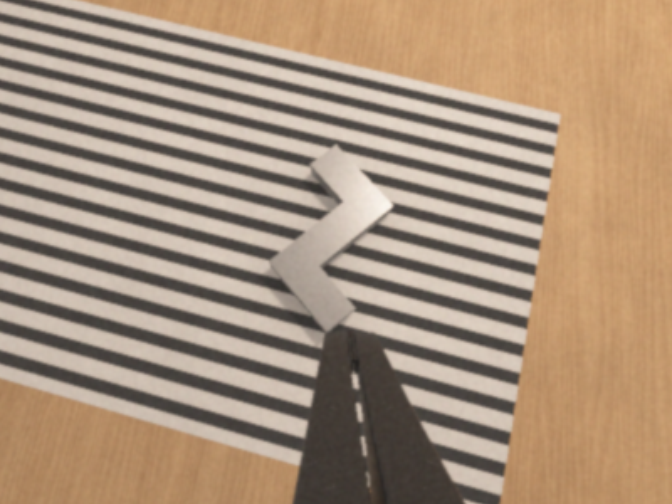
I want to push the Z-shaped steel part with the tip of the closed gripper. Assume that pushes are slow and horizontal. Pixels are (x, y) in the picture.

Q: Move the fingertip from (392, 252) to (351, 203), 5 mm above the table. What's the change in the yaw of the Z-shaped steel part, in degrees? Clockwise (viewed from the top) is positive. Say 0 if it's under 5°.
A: -25
